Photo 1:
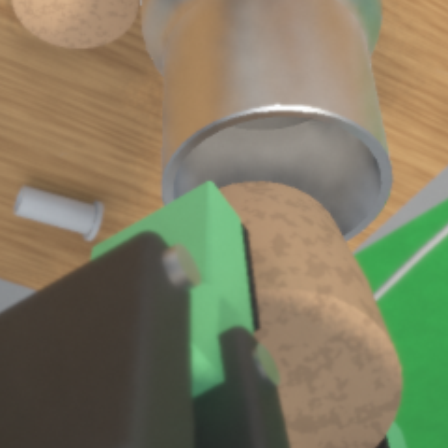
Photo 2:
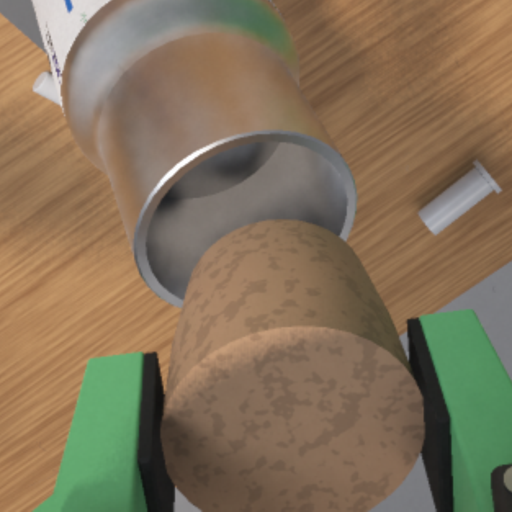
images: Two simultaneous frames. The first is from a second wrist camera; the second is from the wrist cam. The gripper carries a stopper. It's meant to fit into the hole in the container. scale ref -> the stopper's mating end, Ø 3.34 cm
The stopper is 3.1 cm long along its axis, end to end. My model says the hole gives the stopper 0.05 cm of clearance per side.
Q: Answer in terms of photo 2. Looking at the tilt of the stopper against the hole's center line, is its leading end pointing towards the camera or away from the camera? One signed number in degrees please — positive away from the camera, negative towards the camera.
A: 13
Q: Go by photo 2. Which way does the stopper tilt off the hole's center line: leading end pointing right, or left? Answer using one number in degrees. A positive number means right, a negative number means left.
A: 11
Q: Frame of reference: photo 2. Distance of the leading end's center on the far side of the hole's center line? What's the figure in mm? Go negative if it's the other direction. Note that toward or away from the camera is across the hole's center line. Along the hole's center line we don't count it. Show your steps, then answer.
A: Photo 2: leading end at (277, 297), hole at (249, 228)
Photo 1: leading end at (252, 259), hole at (277, 190)
Let g be the gap along the axis, d the offset away from photo 2's camera, and s the offset to the right in photo 2
s ≈ -0.5 mm
In photo 2 it looks 11.7 mm out along the axis: 0.69 g + 0.72 d = 11.7
In photo 1 it looks -4.9 mm across the axis (right is positive): -0.77 d + 0.64 s = -4.9
Solving: g = 10.7 mm, d = 5.9 mm
Final answer: 5.9
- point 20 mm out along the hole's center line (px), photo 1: (286, 292)
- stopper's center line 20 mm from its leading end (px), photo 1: (263, 343)
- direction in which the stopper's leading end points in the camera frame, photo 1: [-0.09, -0.40, 0.91]
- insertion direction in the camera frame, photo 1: [-0.06, -0.65, 0.76]
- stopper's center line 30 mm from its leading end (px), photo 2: (294, 432)
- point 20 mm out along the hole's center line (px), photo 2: (288, 313)
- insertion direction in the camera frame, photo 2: [-0.33, -0.51, 0.79]
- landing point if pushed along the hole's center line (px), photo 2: (257, 253)
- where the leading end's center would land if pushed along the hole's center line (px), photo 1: (249, 206)
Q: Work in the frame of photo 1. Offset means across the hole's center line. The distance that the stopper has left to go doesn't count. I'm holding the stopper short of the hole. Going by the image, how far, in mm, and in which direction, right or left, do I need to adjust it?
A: 4.8 mm, right
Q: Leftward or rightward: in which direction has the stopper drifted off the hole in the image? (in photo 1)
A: Leftward
